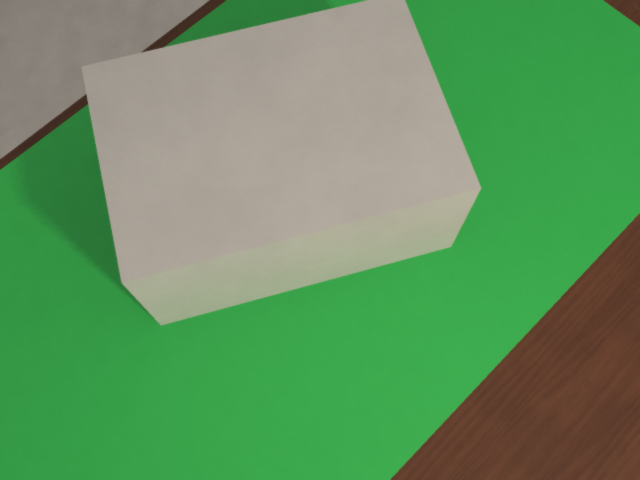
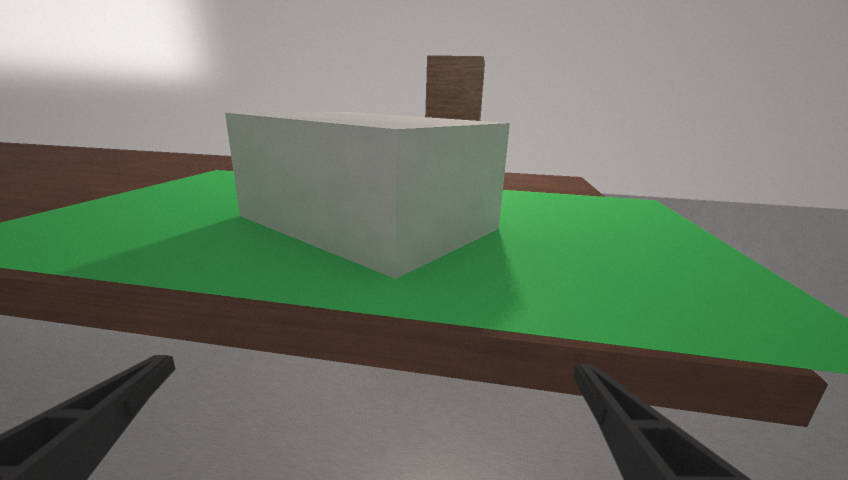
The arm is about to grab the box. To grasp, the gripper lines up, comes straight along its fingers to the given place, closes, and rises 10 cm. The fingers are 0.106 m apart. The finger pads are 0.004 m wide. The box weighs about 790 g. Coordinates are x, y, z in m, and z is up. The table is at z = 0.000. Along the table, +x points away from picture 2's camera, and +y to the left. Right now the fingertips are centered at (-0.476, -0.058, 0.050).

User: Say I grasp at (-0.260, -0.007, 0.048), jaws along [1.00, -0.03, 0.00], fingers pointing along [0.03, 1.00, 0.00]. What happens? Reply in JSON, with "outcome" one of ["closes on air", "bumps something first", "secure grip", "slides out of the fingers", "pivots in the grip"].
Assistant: {"outcome": "bumps something first"}
